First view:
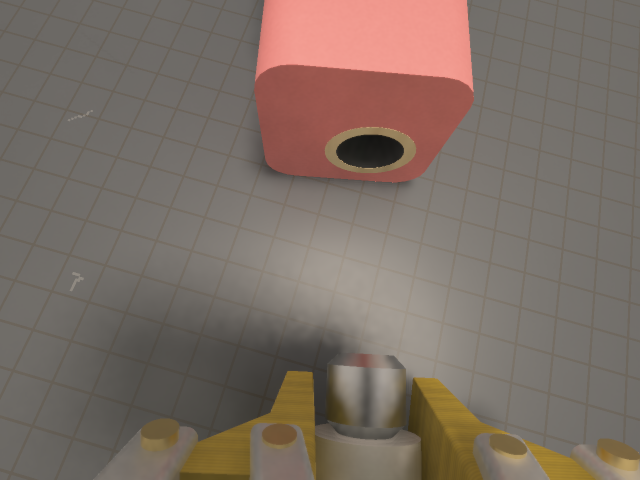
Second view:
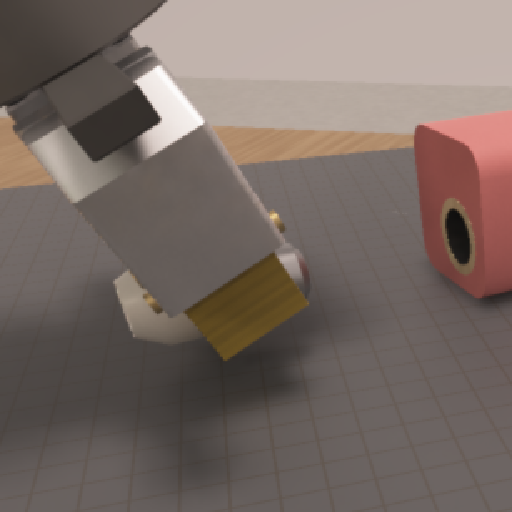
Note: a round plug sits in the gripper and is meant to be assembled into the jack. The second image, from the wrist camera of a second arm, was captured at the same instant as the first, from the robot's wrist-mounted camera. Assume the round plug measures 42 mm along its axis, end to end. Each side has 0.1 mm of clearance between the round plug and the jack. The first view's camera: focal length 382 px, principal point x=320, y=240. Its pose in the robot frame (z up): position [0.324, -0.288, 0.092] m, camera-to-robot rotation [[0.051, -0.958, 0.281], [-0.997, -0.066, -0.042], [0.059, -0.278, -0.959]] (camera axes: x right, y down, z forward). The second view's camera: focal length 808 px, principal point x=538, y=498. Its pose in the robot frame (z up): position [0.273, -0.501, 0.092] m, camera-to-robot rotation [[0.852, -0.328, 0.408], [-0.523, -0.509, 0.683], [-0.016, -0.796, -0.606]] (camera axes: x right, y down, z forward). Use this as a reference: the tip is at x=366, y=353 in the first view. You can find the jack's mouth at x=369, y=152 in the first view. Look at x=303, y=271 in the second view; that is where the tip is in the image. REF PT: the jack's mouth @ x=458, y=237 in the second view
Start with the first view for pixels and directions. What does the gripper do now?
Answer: It's lined up and straight, so slide it straight in.
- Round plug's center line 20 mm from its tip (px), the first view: x=363, y=469
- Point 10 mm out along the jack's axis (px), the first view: x=369, y=193
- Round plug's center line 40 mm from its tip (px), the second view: x=135, y=307
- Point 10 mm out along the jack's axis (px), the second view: x=424, y=244
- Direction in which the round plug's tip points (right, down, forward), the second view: [0.86, -0.33, 0.40]
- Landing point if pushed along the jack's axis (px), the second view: x=458, y=237
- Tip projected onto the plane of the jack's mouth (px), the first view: x=369, y=152
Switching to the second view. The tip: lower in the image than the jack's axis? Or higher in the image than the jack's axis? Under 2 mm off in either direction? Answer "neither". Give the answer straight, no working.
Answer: neither
